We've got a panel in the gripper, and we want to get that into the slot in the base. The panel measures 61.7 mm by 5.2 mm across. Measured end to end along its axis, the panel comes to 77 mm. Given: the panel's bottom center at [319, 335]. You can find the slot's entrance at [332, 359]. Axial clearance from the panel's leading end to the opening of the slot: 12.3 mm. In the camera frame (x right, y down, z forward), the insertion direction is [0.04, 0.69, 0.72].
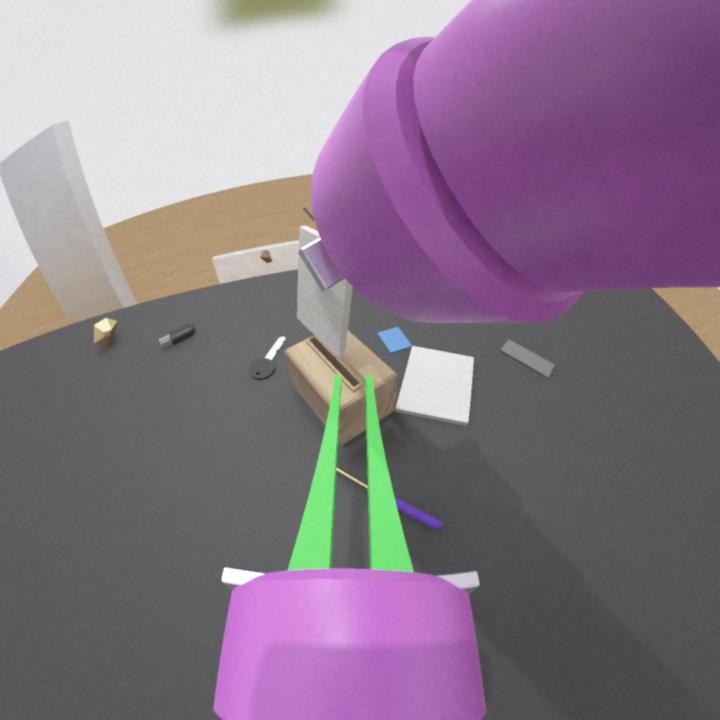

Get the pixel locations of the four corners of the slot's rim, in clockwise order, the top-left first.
[308, 339], [314, 336], [360, 382], [353, 386]
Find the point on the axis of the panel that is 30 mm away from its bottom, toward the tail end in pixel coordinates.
[320, 300]
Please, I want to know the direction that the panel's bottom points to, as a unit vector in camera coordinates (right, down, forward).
[-0.11, 0.79, 0.61]
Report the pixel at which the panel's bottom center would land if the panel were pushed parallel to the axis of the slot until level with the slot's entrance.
[320, 347]
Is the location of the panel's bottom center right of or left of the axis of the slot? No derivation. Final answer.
left
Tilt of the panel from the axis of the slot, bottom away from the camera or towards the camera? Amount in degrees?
towards, 7 deg
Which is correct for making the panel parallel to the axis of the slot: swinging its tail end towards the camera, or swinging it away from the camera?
towards
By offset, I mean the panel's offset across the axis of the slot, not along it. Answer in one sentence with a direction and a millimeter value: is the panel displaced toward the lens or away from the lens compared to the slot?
It is displaced 16 mm away from the lens.
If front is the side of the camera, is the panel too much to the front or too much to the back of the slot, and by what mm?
Too much to the back, 16 mm.
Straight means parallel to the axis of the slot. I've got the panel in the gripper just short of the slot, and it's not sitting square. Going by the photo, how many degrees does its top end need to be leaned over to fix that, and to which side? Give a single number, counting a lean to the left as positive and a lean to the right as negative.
10°
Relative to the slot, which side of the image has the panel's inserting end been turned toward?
Left
